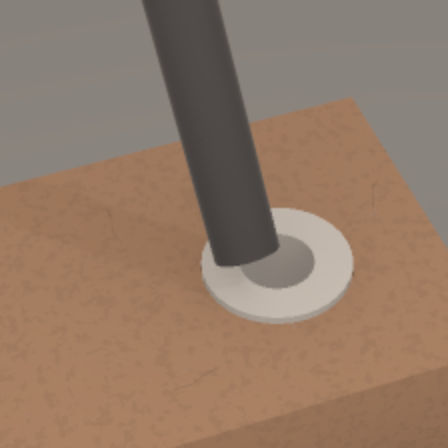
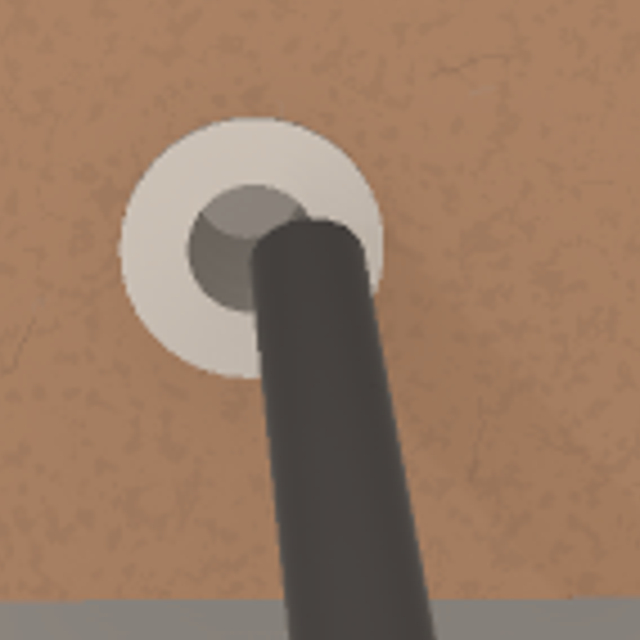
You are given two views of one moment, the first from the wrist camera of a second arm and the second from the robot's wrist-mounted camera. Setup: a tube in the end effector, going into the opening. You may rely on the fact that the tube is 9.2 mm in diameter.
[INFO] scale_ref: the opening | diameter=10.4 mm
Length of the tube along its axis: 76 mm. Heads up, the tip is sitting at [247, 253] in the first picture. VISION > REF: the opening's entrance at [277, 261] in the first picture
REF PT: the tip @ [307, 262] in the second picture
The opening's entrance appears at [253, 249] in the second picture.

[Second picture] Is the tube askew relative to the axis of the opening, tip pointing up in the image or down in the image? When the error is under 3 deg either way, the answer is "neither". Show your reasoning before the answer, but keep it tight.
Tip at [307, 262]
30 mm back along its center line: [353, 577]
If it were straight, that would be at [330, 366]
The difference has a component of 233.8 px down in the image
At about 15.39 px/mm, that's 233.8 / 15.39 = 15.2 mm
Its rear end leans asin(15.2 / 30) = 30° that way, so its tip points up in the image
Answer: up
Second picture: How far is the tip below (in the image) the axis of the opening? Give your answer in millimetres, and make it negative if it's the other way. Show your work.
Tip at [307, 262], opening at [253, 249]
Gap along the axis ≈ 2.4 mm
Pushed straight in, it lands at [305, 255]
Its miss has a component of 7.6 px down in the image
Scale that way ≈ 12.29 px/mm
Offset = 7.6 / 12.29 = 0.6 mm
Answer: 0.6
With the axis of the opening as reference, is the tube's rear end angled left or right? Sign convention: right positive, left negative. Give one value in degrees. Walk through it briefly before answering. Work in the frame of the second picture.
Tip at [307, 262]
30 mm back along its center line: [353, 577]
If it were straight, that would be at [330, 366]
The difference has a component of 26.6 px right
At about 15.79 px/mm, that's 26.6 / 15.79 = 1.7 mm
Its rear end leans asin(1.7 / 30) = 3° that way, so its tip points left
Answer: 3
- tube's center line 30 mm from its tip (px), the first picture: [185, 22]
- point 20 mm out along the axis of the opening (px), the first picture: [278, 143]
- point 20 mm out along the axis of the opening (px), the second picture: [257, 309]
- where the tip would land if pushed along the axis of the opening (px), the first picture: [247, 266]
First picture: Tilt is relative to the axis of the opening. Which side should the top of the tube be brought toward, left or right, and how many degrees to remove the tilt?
Right, 14°
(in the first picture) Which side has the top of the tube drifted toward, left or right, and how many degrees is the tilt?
Left, 14°
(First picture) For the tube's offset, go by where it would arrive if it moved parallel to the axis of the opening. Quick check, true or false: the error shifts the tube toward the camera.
True
